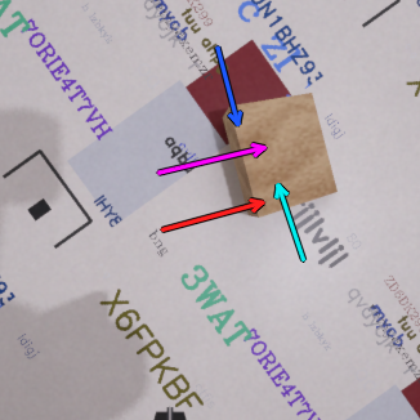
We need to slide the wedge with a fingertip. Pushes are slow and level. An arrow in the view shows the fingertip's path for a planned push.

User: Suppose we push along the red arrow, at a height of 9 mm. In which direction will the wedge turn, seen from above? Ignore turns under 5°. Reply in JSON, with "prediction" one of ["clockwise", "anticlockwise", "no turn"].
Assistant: {"prediction": "anticlockwise"}
